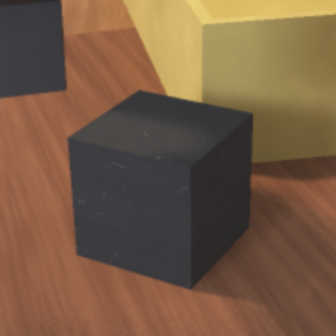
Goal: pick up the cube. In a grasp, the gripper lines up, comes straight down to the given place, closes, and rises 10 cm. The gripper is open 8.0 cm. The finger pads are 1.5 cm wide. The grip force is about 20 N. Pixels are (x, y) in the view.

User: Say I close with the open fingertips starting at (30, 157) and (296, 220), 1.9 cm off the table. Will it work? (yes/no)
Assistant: yes
